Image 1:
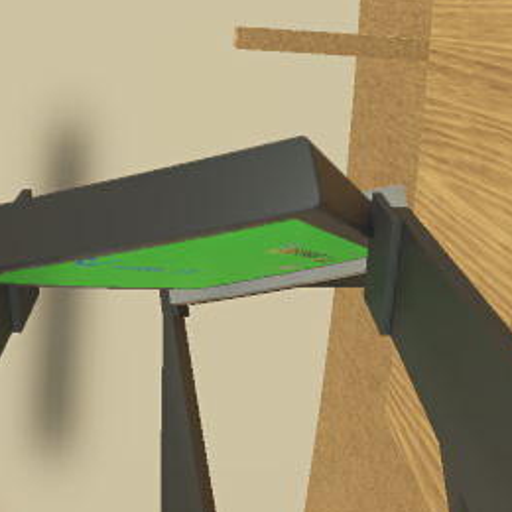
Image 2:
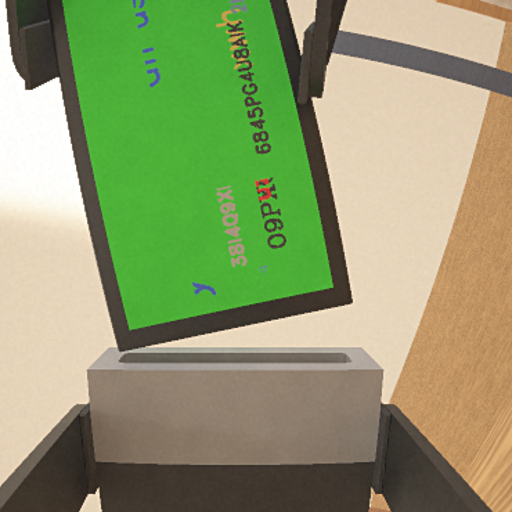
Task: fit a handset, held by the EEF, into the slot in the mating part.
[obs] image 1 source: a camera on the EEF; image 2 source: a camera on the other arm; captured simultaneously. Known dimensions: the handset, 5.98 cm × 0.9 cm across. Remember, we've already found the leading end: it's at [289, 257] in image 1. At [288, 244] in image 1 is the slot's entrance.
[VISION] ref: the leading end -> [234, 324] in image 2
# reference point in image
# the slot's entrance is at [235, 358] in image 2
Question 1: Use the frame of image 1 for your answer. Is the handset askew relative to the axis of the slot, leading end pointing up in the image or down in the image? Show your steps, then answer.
Leading end at [289, 257]
50 mm back along its center line: [237, 247]
If it were straight, that would be at [285, 239]
The difference has a component of 6.9 px down in the image
At about 4.67 px/mm, that's 6.9 / 4.67 = 1.5 mm
Its tail end leans asin(1.5 / 50) = 2° that way, so its leading end points up in the image
=> Up
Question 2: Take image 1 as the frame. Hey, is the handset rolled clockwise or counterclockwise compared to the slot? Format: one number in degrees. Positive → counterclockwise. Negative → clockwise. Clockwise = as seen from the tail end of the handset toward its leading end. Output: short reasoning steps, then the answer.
Across its leading end, its midline runs from [286, 241] to [292, 272]
Matched to the slot, that would run from [286, 241] to [292, 272]
So it's rolled about 0°
=> 0
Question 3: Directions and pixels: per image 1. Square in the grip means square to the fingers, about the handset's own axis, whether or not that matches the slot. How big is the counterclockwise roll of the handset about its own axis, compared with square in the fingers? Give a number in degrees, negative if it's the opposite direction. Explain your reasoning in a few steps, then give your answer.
Across its leading end, its midline runs from [286, 241] to [292, 272]
Square in the fingers, that would run from [289, 241] to [289, 272]
So it's rolled about 10° counterclockwise
=> 10
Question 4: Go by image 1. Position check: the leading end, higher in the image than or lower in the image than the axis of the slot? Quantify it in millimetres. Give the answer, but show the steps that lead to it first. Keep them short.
Leading end at [289, 257], slot at [288, 244]
Gap along the axis ≈ 9.8 mm
Pushed straight in, it lands at [290, 259]
Its miss has a component of 14.6 px down in the image
Scale that way ≈ 3.38 px/mm
Offset = 14.6 / 3.38 = 4.3 mm
=> 4.3 mm lower
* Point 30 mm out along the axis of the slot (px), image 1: [285, 234]
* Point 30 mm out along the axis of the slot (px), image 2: [235, 243]
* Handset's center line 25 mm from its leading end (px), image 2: [213, 227]
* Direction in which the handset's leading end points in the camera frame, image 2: [0.21, 0.96, 0.20]
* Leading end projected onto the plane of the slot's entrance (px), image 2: [234, 362]
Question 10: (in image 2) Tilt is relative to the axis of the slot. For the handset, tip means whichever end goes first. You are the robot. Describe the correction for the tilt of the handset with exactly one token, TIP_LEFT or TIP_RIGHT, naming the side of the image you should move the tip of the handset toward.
TIP_LEFT
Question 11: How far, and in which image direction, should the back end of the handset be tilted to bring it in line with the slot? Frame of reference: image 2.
12° to the right
